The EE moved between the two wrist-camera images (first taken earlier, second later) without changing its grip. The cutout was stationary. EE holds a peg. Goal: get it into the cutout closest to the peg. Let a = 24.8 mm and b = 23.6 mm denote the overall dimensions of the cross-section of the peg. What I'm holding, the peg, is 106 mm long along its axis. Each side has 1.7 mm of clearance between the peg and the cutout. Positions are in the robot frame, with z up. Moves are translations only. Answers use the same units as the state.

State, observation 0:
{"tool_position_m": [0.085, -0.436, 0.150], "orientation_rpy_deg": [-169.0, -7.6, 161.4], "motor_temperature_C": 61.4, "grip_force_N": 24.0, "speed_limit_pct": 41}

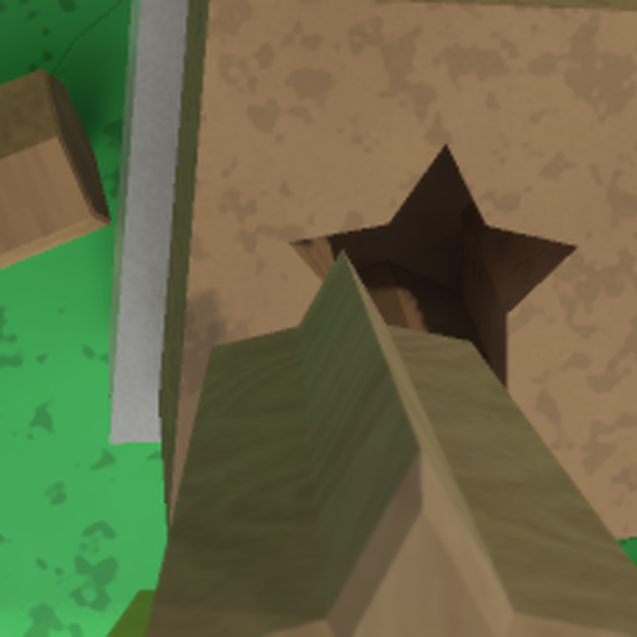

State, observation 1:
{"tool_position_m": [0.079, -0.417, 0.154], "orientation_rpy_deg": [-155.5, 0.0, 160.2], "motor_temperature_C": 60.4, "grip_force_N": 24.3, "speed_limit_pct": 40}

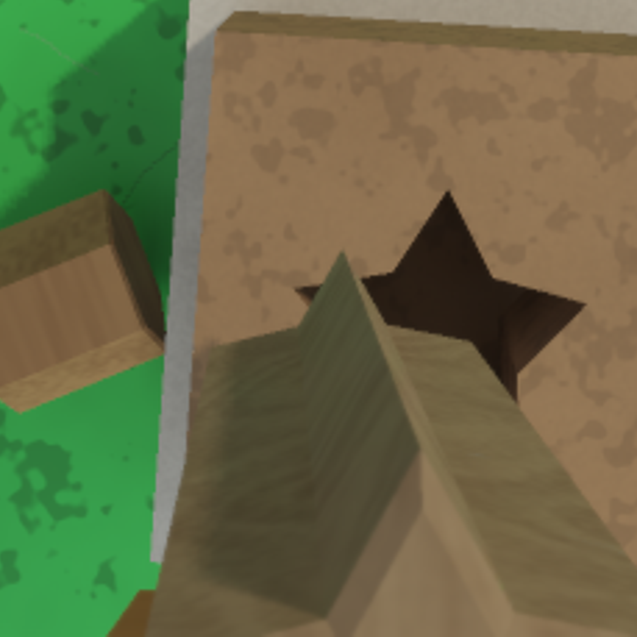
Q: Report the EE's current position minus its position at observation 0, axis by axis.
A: [-0.006, 0.019, 0.004]

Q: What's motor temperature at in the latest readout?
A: 60.4 C

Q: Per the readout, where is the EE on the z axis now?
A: 0.154 m

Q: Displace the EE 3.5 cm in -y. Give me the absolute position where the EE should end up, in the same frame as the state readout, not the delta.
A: [0.079, -0.452, 0.154]
